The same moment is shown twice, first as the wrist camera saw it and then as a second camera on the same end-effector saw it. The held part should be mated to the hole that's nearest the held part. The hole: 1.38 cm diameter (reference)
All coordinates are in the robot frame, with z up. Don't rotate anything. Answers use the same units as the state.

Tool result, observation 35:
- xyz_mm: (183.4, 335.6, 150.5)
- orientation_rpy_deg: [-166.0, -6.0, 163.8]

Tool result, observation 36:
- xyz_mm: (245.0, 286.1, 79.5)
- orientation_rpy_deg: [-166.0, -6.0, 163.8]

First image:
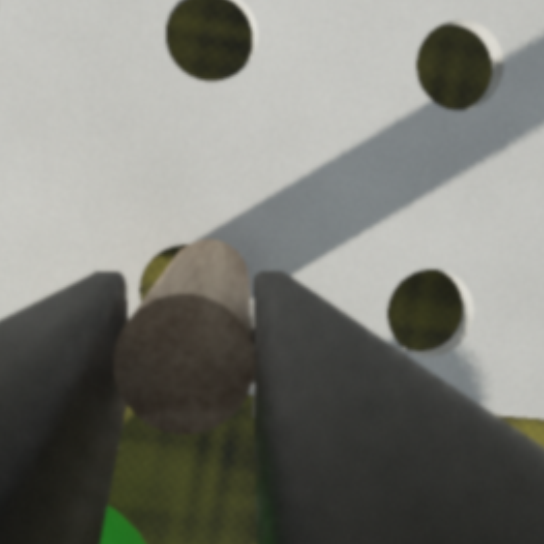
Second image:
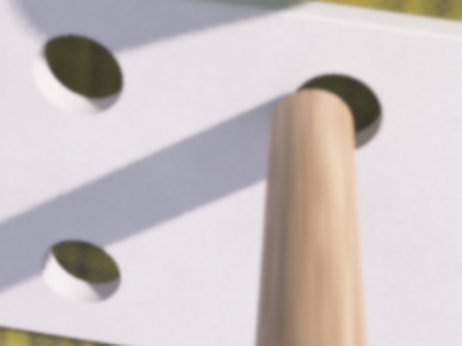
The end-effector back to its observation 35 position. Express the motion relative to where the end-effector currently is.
(-61.6, 49.5, 71.0)
